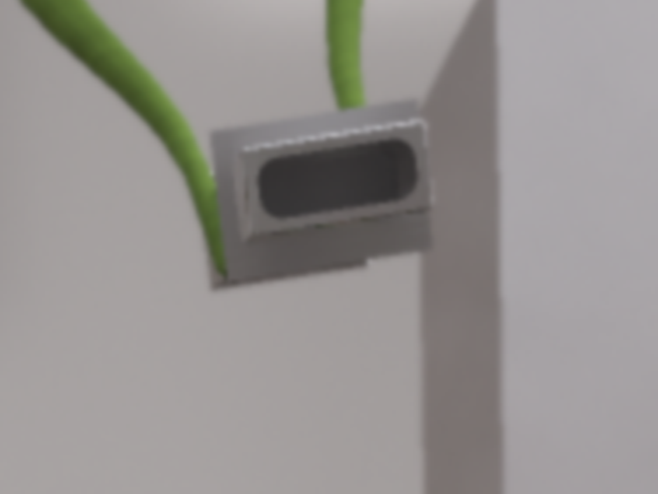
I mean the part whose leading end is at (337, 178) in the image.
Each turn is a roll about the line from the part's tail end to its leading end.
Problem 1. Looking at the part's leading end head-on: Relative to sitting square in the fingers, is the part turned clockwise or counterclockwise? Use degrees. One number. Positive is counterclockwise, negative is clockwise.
-10
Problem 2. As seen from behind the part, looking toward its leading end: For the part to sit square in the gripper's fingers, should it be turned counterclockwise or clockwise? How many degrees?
clockwise, 10 deg
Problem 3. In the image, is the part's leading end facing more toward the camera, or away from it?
toward
